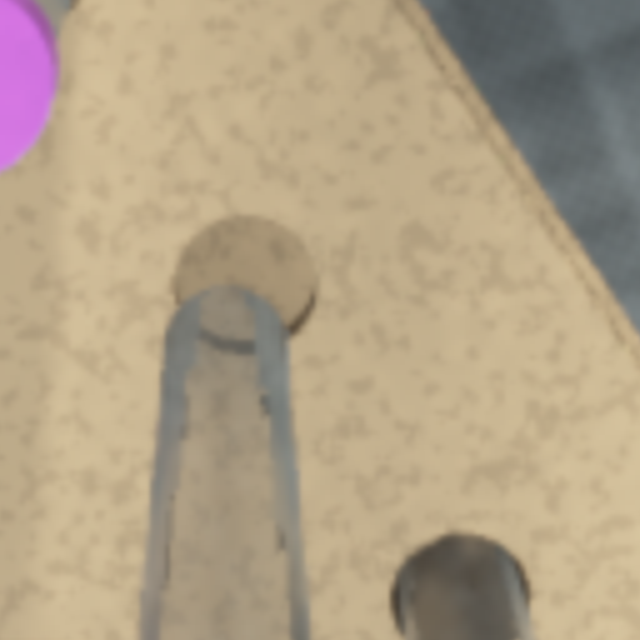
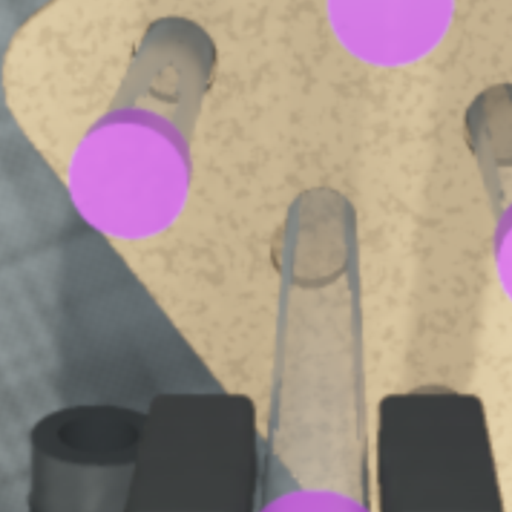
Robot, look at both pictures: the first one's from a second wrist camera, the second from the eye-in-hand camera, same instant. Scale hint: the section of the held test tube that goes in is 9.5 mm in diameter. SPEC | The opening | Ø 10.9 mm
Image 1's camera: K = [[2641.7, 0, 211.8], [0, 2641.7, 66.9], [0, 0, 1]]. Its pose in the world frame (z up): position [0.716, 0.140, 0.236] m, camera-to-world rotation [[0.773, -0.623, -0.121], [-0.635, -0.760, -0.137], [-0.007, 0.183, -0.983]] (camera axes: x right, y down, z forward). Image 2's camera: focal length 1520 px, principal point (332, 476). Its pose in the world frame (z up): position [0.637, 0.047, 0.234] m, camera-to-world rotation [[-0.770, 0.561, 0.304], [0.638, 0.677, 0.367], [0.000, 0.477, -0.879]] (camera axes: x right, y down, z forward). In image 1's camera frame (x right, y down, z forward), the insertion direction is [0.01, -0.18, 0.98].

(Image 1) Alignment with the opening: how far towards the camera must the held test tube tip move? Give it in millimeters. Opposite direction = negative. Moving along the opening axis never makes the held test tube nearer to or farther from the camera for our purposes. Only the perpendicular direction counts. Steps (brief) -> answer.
Image 1: leading end at (225, 343), opening at (245, 285)
Image 2: leading end at (321, 220), opening at (310, 250)
Let g be the gap along the axis, d the offset away from image 1's camera, and s the offset to the right in image 1
s ≈ -1.5 mm
In image 1 it looks 4.4 mm out along the axis: 0.26 g + 0.96 d + 0.01 s = 4.4
In image 2 it looks -4.0 mm out along the axis: 0.34 g - 0.94 d + 0.05 s = -4.0
Solving: g = 0.7 mm, d = 4.4 mm
So: 4.4

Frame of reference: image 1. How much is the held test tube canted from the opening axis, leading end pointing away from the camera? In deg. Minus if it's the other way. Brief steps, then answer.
Leading end at (225, 343)
50 mm back along its center line: (224, 595)
If it were straight, that would be at (224, 595)
The difference has a component of 0.0 px towards the camera
At about 16.68 px/mm, that's 0.0 / 16.68 = 0.0 mm
Its rear end leans asin(0.0 / 50) = 0° that way
So: 0

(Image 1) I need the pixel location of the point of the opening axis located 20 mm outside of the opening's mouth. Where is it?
(246, 362)

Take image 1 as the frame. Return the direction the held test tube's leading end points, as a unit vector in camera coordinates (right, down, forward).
[0.01, -0.18, 0.98]

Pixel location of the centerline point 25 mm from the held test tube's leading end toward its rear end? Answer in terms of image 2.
(320, 291)

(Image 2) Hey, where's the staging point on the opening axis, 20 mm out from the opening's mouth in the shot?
(308, 308)

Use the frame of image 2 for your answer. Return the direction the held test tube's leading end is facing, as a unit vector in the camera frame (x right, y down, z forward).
[0.00, -0.48, 0.88]

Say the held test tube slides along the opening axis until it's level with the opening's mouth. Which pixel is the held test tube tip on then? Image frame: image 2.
(321, 218)

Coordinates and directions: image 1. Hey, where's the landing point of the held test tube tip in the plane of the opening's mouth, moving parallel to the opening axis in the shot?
(225, 341)
